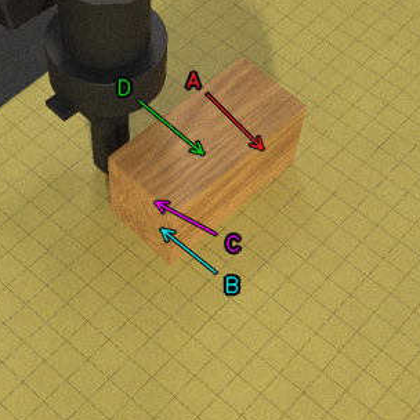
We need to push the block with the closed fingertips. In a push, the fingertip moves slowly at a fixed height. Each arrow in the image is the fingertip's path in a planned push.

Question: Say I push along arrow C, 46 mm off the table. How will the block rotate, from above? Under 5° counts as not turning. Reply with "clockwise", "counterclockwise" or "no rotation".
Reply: clockwise
